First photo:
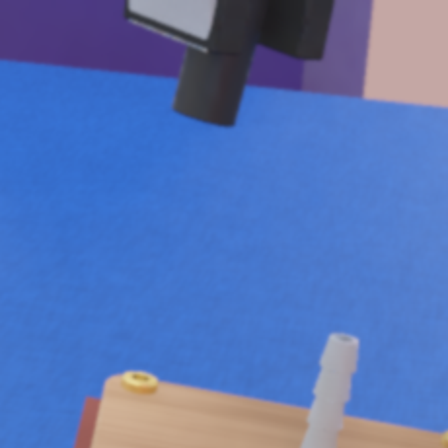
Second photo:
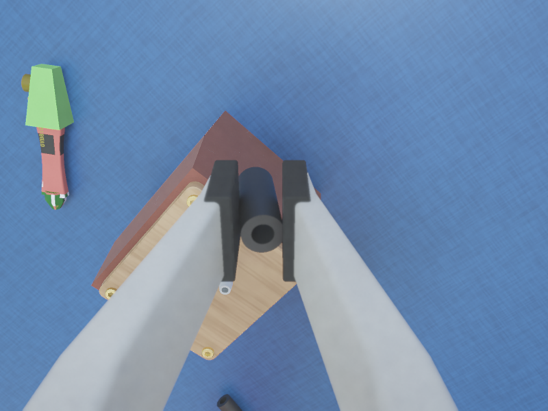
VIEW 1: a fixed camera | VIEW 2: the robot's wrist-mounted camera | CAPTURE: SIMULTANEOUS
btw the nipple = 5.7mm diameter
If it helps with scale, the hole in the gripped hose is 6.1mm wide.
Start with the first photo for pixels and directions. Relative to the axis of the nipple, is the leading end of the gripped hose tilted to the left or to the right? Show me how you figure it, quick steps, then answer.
Leading end at (202, 118)
10 mm back along its center line: (218, 60)
If it were straight, that would be at (213, 59)
The difference has a component of 4.5 px to the right
At about 5.87 px/mm, that's 4.5 / 5.87 = 0.8 mm
Its tail end leans asin(0.8 / 10) = 5° that way, so its leading end points to the left
Final answer: Left
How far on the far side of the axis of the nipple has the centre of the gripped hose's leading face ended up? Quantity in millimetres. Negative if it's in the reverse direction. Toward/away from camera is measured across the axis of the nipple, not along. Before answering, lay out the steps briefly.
The first photo: leading end at (202, 118), nipple at (344, 338)
The second photo: leading end at (255, 183), nipple at (224, 290)
Let g be the gap along the axis, d the offset away from the first photo's camera, and s the offset to the right in the first photo
s ≈ -29.5 mm
In the first photo it looks 31.4 mm out along the axis: 0.96 g + 0.29 d + 0.02 s = 31.4
In the second photo it looks -34.0 mm out along the axis: 0.62 g - 0.64 d + 0.45 s = -34.0
Solving: g = 18.2 mm, d = 50.0 mm
Final answer: 50.0
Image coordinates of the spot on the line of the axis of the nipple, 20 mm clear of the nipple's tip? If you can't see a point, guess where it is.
(374, 210)
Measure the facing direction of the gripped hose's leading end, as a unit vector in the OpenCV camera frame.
[-0.27, 0.89, 0.37]
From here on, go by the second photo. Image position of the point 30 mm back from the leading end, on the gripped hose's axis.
(262, 232)
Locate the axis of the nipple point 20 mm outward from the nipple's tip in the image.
(219, 324)
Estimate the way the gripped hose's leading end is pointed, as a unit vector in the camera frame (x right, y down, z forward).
[-0.11, -0.47, 0.88]
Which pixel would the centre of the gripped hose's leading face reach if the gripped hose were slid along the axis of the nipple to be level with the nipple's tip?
(257, 160)
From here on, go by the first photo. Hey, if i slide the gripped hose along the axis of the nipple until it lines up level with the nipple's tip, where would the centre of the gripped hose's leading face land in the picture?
(184, 221)
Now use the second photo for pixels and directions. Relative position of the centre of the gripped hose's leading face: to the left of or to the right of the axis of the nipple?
Right
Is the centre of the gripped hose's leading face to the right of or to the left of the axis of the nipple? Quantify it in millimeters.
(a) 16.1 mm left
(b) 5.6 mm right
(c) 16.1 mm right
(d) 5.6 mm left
b
